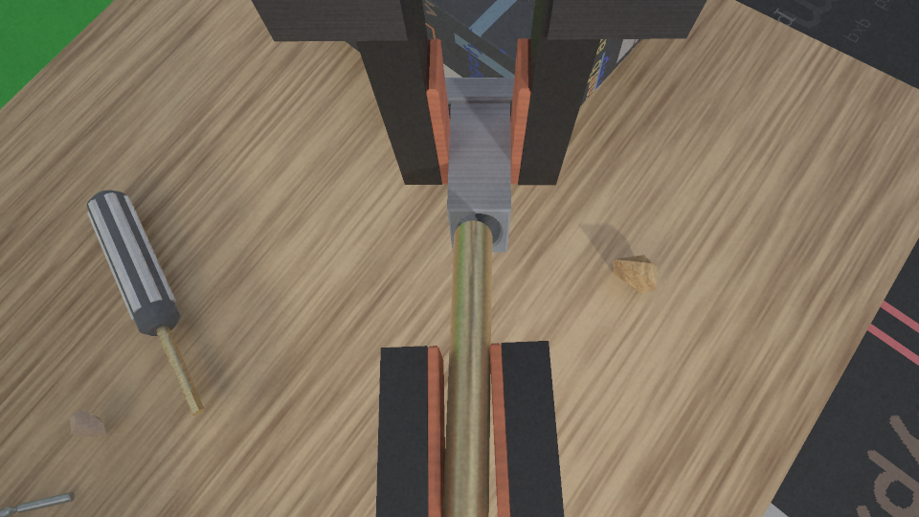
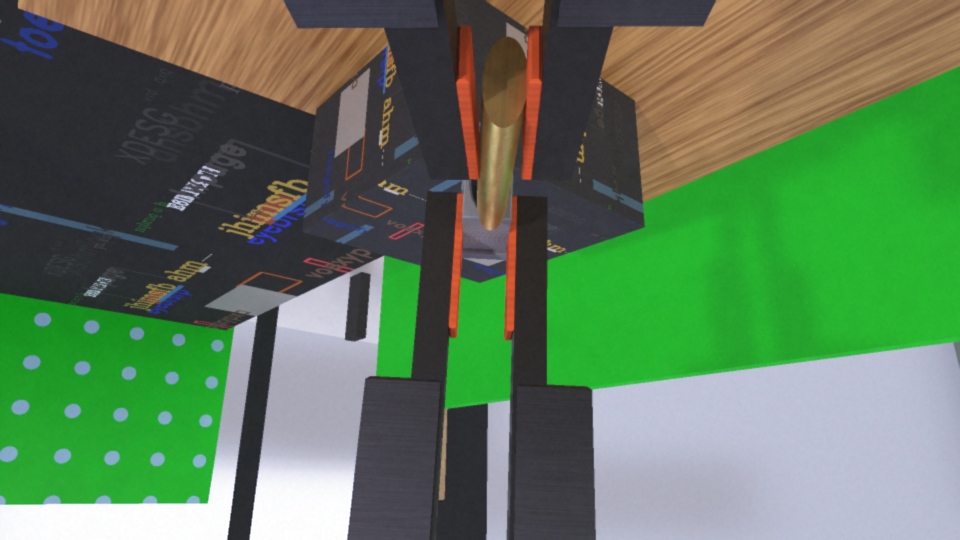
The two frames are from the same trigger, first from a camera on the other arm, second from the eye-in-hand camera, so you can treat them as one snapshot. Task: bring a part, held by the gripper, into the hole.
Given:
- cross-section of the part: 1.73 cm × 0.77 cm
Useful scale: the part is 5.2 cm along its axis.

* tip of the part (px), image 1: (473, 239)
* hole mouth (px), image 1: (479, 233)
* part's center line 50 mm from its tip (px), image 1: (465, 512)
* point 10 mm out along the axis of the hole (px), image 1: (478, 277)
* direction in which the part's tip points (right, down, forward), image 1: [0.03, -0.92, 0.38]
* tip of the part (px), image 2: (492, 197)
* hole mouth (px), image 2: (488, 177)
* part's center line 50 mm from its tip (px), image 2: (504, 88)
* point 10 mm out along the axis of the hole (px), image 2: (489, 160)
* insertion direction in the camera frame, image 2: [-0.02, 0.28, 0.96]
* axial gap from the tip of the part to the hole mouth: 4.5 mm
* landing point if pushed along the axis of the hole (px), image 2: (491, 204)
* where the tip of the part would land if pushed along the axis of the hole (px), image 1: (473, 219)

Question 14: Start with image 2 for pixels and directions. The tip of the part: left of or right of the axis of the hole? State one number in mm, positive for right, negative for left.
1.4

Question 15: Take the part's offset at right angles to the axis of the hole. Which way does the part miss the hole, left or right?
right

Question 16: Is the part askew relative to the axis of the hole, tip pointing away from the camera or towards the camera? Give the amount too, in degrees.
away, 1°

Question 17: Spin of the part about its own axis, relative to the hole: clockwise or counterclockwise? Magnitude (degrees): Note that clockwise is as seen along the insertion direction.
clockwise, 1°

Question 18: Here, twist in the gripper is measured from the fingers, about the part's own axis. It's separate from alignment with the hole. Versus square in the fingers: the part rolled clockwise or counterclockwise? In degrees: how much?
clockwise, 3°

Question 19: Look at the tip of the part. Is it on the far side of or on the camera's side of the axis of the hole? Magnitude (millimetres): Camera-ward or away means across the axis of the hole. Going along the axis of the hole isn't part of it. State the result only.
camera's side, 7.2 mm

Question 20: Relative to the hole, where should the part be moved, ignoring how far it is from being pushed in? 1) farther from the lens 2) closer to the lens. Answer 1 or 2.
1
